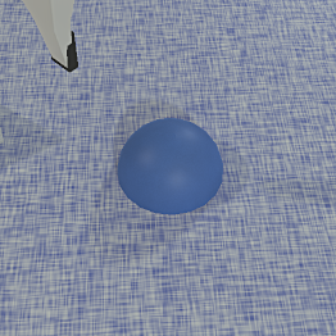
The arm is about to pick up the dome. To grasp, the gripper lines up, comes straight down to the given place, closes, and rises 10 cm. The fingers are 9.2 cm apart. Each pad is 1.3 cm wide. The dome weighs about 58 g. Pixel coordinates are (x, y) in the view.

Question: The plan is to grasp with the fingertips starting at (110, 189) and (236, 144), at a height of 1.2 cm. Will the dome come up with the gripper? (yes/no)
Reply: yes
